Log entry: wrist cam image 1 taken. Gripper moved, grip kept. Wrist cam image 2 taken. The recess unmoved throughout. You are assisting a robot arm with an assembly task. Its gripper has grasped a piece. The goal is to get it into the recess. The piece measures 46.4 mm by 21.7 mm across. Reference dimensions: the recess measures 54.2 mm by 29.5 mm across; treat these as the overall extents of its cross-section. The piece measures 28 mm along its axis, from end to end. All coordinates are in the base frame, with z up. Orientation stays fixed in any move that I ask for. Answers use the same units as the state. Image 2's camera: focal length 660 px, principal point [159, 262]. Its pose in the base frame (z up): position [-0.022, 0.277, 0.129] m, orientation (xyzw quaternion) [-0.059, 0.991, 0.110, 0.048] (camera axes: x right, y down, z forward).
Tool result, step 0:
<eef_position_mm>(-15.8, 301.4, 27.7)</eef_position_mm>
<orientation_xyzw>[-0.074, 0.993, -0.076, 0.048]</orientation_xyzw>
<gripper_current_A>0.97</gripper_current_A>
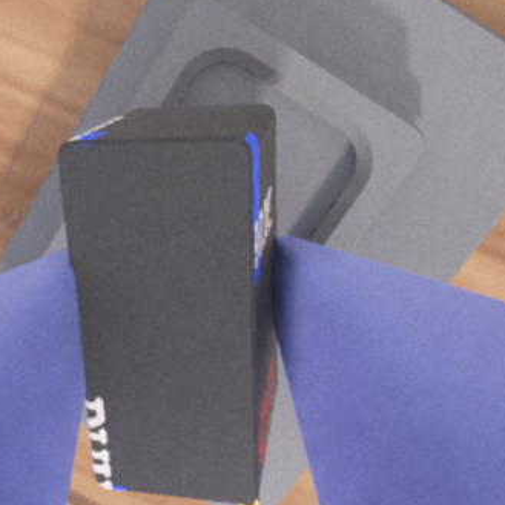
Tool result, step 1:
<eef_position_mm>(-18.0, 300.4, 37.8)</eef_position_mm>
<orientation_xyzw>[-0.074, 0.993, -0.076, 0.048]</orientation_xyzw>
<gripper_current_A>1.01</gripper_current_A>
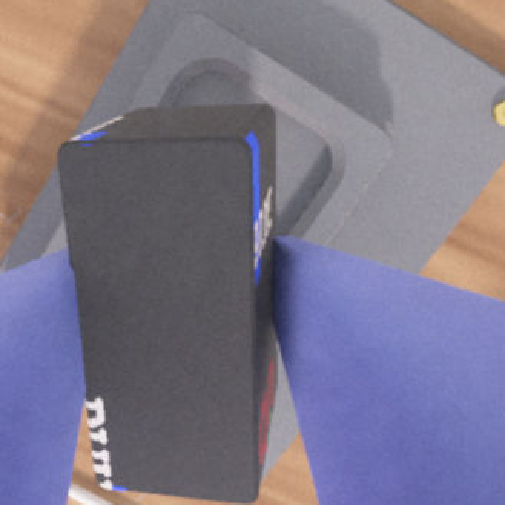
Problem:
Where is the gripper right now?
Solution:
(-18.0, 300.4, 37.8)
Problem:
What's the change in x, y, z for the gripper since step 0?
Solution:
(-2.2, -1.0, 10.1)
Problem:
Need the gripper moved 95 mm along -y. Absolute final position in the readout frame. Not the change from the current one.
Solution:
(-18.0, 205.4, 37.8)
